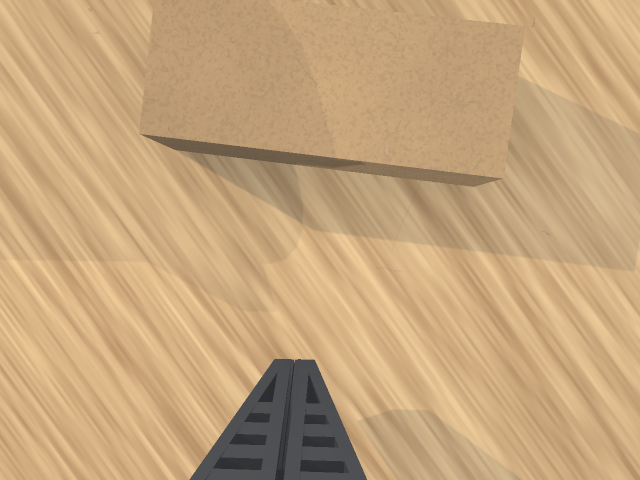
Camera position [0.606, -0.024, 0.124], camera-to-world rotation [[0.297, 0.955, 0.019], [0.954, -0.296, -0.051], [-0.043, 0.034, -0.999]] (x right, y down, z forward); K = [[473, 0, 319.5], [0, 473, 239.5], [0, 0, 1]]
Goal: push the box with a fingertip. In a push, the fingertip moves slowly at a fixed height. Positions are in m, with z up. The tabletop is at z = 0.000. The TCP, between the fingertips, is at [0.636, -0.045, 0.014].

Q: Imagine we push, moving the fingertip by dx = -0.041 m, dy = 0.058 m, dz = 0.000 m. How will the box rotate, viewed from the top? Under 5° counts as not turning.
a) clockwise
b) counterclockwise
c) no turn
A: b

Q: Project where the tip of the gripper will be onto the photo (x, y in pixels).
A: [484, 131]

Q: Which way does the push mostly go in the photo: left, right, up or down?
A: up

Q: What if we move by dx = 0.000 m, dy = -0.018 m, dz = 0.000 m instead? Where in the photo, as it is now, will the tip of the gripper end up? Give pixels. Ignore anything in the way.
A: [223, 396]

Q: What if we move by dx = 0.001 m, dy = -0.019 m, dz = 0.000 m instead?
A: [218, 399]

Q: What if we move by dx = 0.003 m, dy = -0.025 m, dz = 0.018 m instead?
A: [175, 452]
